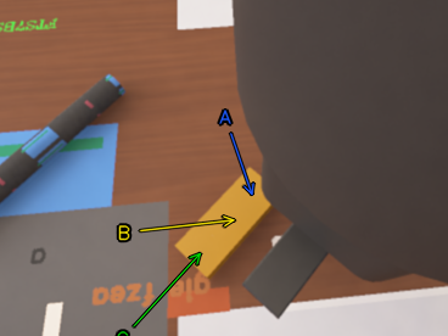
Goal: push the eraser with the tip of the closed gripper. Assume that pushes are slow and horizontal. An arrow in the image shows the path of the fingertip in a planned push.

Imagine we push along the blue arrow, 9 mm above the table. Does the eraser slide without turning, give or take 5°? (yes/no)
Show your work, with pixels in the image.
The push goes from [230, 133] to [251, 194].
In the image, it goes mostly down.
The center of mass is at [230, 221].
The push's line passes right of the center of mass.
Pushing down, right of the center of mass, turns it clockwise.
Answer: no
